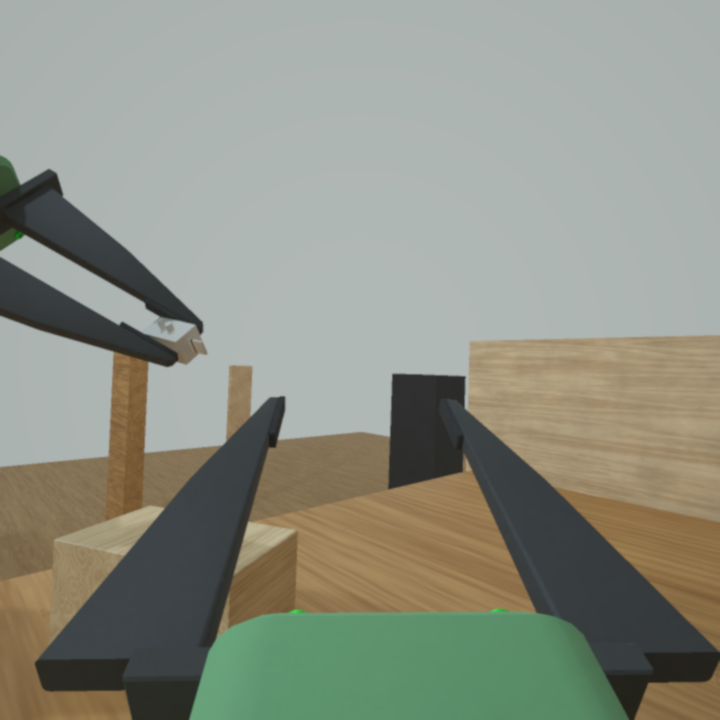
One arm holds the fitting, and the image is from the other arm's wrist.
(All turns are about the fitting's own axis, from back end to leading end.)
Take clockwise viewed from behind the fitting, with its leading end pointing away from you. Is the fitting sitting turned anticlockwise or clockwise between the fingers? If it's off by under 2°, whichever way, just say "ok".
anticlockwise
